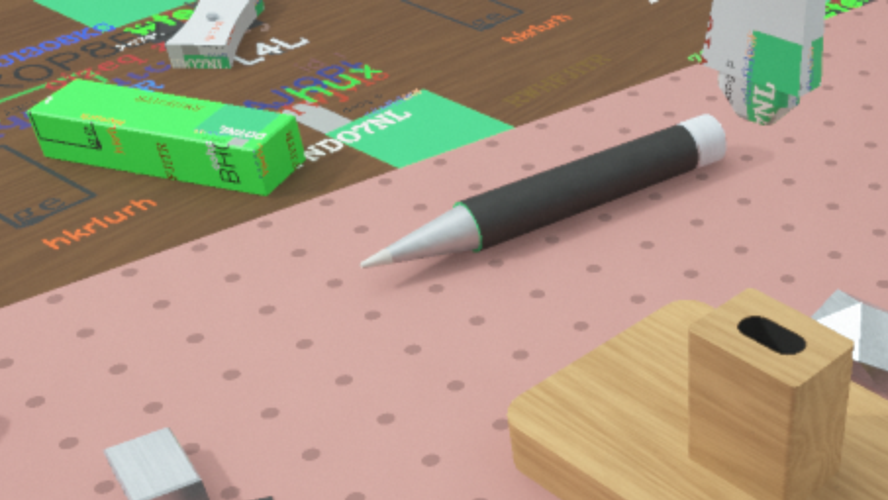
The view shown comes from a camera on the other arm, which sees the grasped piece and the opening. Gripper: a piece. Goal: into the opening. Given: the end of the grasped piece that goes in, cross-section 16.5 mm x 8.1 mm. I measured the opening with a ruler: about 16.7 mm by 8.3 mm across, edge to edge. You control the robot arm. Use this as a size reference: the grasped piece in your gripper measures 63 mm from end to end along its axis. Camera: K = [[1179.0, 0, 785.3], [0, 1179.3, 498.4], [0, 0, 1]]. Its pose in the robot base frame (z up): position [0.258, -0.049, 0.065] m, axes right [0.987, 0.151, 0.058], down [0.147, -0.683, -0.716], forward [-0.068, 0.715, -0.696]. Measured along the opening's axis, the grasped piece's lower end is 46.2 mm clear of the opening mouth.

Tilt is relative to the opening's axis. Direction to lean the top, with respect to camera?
Toward the camera.

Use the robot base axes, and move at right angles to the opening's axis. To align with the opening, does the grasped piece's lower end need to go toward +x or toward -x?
+x

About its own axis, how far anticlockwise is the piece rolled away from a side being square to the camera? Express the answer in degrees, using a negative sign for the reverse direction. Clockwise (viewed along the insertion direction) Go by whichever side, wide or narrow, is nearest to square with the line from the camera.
-27

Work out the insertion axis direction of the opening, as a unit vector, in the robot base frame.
[0.00, 0.00, -1.00]

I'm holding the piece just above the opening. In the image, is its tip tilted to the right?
No

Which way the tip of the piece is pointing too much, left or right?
It points too much to the left.

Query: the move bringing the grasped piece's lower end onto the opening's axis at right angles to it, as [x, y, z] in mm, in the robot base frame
[6.1, -3.9, 0.0]

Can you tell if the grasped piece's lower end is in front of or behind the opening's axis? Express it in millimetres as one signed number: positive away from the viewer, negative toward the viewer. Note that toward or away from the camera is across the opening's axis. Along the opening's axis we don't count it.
+4.7

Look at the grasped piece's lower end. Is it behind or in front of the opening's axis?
Behind

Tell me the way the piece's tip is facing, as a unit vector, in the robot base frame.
[-0.07, -0.11, -0.99]

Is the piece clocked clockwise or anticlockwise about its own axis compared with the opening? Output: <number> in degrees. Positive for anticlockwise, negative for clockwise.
+9

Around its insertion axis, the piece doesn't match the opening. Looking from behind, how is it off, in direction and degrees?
Counter-clockwise by 9°
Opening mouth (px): (771, 335)
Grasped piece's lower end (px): (755, 118)
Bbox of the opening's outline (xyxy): [736, 315, 806, 355]
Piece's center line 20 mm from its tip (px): (769, 8)
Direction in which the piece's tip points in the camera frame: [-0.14, 0.78, 0.61]
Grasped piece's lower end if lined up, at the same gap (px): (784, 132)
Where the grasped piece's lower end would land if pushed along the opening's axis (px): (746, 320)
